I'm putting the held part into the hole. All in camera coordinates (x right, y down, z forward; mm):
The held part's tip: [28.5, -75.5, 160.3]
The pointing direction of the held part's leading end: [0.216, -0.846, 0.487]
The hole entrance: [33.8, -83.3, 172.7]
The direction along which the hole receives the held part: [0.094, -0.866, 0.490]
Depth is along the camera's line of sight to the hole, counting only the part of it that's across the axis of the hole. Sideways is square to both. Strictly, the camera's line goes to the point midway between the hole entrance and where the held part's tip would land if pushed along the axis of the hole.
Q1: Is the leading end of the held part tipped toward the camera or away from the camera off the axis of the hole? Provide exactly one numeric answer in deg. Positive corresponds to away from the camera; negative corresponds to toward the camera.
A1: 2

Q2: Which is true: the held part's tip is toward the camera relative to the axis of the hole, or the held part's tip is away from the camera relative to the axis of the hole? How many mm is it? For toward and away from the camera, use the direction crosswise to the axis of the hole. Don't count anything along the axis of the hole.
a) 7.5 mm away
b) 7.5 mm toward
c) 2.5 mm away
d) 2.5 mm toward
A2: b

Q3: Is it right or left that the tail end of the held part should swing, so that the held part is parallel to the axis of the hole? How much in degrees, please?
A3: Right, 7 degrees

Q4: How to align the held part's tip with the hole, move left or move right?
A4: Right
